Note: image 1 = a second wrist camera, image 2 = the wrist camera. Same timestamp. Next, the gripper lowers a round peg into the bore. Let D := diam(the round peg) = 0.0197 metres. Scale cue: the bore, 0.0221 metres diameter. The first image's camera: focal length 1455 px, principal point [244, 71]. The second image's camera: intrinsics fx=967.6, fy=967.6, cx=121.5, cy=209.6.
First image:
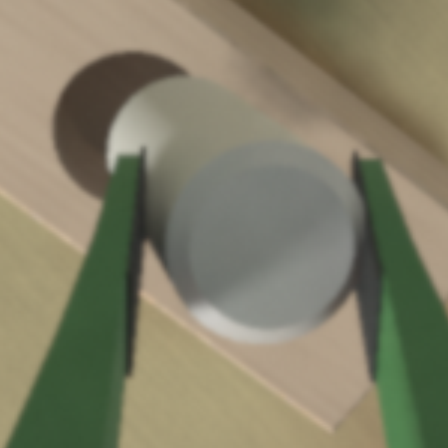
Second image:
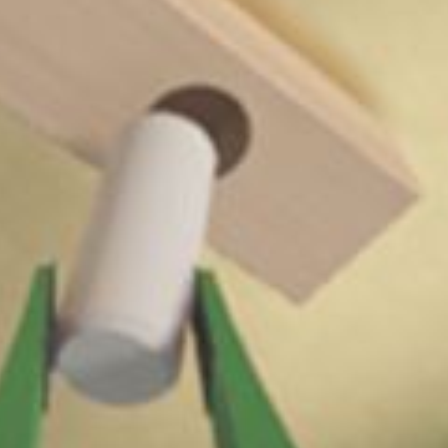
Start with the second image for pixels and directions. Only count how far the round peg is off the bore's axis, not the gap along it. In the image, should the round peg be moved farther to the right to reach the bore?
Yes

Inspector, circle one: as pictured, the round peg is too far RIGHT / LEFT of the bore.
Left

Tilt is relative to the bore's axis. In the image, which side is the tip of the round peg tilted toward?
Right

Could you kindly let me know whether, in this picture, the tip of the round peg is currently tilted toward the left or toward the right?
The tip is tilted toward the right.

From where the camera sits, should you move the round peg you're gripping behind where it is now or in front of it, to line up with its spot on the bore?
Behind

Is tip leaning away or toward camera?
toward

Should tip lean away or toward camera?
away
